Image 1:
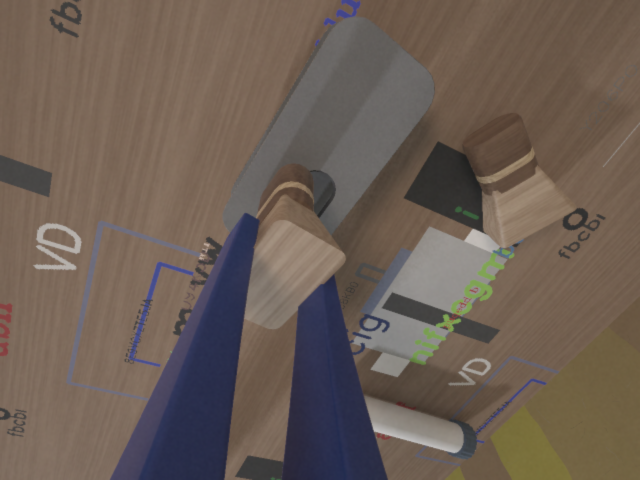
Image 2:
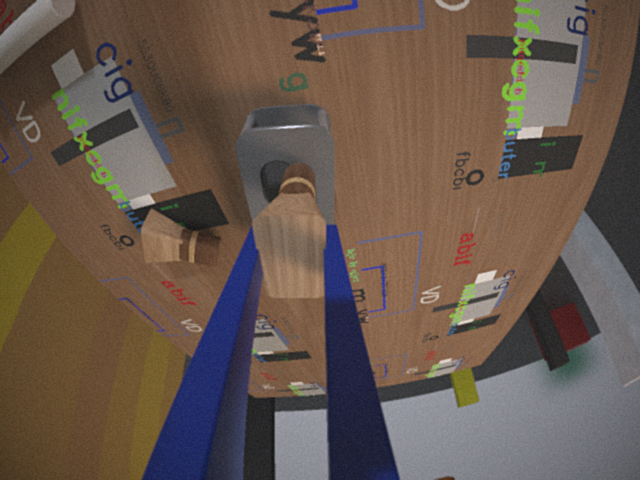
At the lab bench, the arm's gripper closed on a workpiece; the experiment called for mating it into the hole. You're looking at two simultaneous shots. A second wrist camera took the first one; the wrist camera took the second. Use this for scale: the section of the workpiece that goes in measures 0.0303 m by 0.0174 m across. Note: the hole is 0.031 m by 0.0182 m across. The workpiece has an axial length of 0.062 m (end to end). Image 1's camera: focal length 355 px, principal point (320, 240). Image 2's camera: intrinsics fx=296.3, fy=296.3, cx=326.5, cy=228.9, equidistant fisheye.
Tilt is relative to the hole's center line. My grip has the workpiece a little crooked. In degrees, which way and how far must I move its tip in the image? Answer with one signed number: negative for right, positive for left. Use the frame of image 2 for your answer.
3°
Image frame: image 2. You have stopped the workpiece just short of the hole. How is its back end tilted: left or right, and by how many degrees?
Left, 3°
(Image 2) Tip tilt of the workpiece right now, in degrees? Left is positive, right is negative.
-3°
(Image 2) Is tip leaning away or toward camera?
away
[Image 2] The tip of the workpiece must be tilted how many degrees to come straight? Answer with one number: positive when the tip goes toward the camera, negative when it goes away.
+8°
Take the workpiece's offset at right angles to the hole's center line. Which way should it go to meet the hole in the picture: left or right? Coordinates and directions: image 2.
Left
